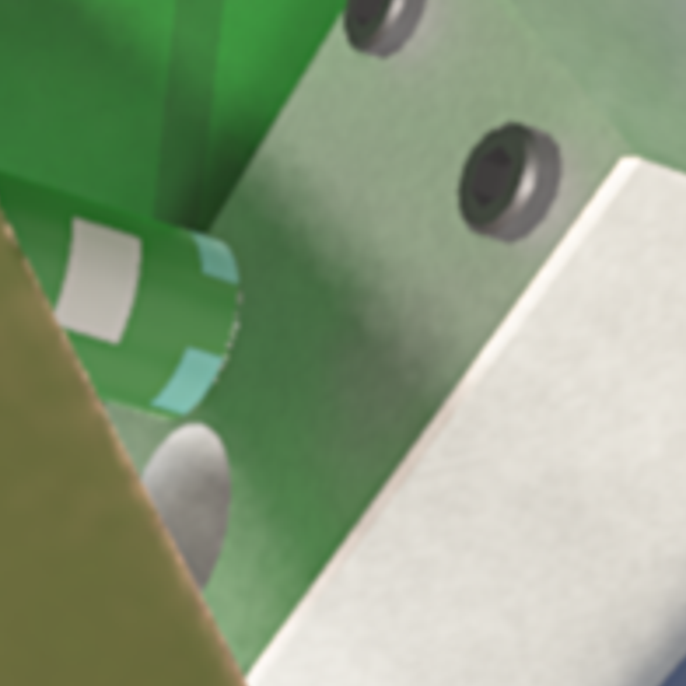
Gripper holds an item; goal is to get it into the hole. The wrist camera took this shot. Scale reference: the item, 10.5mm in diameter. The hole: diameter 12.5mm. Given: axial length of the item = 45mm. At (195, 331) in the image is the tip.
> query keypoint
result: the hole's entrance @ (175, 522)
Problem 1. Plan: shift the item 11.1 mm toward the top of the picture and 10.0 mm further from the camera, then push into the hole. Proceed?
No. That move goes the wrong way. Tilt the item's rear end 3 degrees nearer to the camera, pivoting on its tip. Shift the item 11.1 mm toward the bottom of the picture and 10.0 mm further from the camera. Then guide it straight in.
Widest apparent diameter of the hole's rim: 203 px
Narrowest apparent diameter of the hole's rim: 98 px
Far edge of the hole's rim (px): (131, 506)
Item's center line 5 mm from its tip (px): (115, 306)
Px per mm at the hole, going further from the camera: 7.9
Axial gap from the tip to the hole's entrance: 7.3 mm
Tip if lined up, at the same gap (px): (71, 495)
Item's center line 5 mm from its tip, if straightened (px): (117, 308)
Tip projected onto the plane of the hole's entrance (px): (305, 364)
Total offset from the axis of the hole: 15.0 mm
